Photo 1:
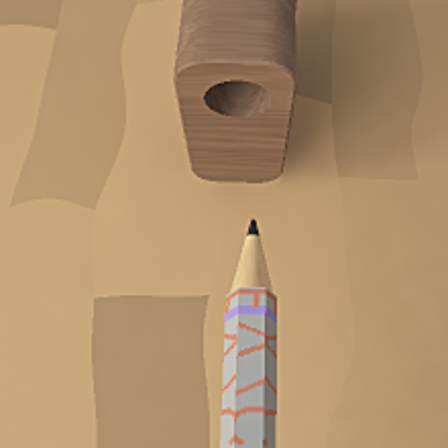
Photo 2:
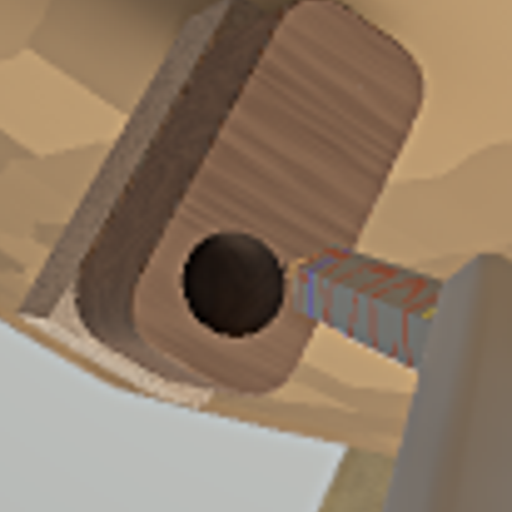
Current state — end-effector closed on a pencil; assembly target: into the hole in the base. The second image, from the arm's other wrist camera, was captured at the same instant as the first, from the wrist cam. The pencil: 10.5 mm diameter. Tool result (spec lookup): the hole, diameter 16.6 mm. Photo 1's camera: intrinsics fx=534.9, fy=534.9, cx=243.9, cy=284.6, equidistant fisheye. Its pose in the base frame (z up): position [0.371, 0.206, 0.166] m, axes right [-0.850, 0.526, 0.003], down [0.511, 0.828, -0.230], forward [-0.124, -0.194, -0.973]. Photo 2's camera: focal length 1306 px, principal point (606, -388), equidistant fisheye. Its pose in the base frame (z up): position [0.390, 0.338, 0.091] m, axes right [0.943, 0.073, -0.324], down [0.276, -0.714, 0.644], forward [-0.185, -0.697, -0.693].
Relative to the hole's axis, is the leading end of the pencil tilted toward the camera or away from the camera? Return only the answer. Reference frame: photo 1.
Away
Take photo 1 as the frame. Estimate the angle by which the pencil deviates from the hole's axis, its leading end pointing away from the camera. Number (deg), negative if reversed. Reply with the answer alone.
11
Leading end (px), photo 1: (253, 220)
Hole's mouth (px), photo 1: (237, 99)
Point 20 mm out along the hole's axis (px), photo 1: (234, 172)
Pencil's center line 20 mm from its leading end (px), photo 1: (251, 304)
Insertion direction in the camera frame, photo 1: [0.03, -0.97, 0.23]
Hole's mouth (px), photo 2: (234, 283)
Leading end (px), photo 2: (288, 266)
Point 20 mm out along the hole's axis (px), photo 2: (284, 283)
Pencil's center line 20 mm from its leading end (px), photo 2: (340, 289)
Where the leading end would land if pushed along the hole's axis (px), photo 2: (208, 270)
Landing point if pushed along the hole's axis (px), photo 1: (256, 99)
